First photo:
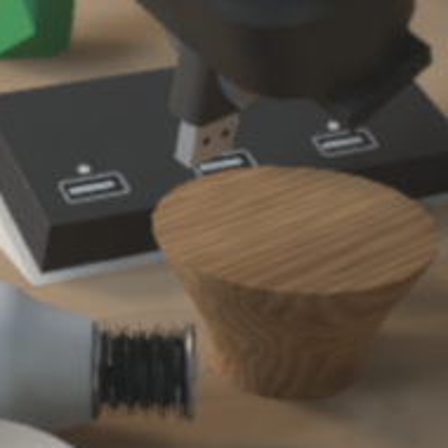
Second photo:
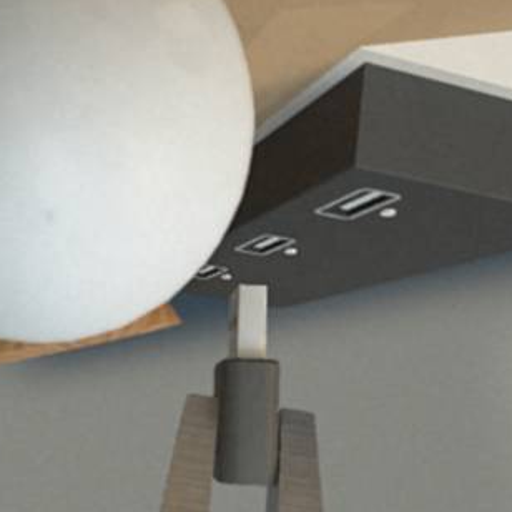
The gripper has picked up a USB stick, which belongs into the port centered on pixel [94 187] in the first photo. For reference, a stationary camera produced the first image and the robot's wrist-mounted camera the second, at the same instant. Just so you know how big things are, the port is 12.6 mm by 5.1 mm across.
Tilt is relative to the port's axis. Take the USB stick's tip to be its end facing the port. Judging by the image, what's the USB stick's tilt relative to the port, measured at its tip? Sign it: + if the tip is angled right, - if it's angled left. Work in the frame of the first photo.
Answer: 3°
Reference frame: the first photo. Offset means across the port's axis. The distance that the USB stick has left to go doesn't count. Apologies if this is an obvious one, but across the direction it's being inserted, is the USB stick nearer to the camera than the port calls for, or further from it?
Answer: further
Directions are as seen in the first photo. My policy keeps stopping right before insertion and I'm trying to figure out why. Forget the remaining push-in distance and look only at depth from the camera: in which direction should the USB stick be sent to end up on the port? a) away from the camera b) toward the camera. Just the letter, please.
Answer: b
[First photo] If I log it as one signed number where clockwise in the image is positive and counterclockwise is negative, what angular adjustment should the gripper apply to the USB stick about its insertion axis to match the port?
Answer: 16°
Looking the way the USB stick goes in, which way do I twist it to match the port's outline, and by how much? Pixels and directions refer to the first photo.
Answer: Clockwise, 16°
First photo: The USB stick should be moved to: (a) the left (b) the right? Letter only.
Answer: a
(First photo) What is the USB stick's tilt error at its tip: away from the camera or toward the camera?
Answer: The tip is off by 4° toward the camera.
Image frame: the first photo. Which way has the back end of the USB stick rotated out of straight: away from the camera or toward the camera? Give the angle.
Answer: Away from the camera, 4°
